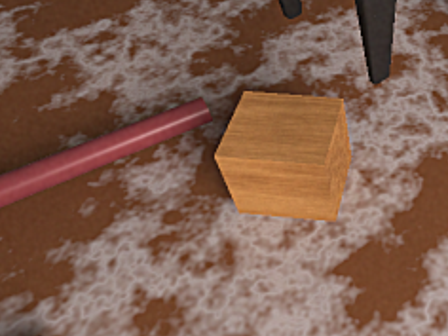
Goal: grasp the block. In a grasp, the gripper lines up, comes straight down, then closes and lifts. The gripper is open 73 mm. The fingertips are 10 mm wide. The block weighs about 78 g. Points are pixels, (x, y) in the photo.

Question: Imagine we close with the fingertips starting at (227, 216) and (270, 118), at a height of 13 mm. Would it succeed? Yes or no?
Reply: Yes
